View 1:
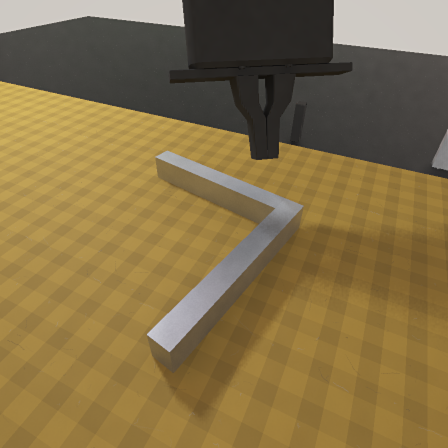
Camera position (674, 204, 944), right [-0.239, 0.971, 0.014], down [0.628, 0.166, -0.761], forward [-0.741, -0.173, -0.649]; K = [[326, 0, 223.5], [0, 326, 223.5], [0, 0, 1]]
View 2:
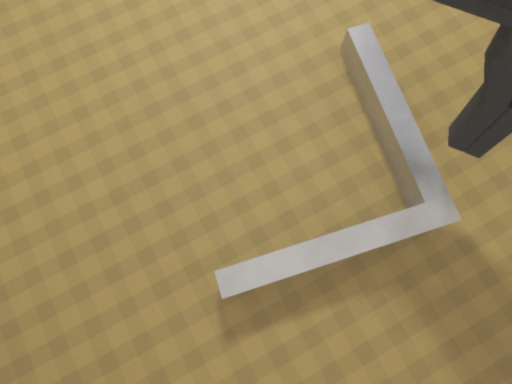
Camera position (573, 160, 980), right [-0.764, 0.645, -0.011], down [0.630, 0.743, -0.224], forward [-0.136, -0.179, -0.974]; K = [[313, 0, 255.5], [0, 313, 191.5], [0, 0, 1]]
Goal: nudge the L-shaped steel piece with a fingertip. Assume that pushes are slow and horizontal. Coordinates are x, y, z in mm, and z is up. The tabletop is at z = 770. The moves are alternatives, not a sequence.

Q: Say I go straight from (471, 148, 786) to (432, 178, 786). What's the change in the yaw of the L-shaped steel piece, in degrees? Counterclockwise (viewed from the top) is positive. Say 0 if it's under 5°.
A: -17

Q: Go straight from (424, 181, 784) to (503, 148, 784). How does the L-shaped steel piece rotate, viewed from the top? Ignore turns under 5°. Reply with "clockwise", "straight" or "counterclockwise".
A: counterclockwise

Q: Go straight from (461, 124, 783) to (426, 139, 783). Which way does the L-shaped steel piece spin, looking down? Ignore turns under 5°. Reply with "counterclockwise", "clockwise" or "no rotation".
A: clockwise

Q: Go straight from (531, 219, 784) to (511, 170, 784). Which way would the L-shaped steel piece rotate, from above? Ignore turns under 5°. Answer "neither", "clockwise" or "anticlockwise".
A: clockwise

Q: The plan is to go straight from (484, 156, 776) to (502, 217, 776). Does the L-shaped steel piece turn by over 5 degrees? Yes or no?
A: No

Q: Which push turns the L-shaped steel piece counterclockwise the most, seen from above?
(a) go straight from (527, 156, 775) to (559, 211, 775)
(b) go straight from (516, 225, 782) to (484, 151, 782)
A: (a)

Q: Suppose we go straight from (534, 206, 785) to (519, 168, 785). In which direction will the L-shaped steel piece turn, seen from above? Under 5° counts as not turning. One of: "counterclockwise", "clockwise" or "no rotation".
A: clockwise

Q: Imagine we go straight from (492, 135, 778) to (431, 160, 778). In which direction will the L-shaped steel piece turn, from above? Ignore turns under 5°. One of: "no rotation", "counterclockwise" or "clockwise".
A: clockwise
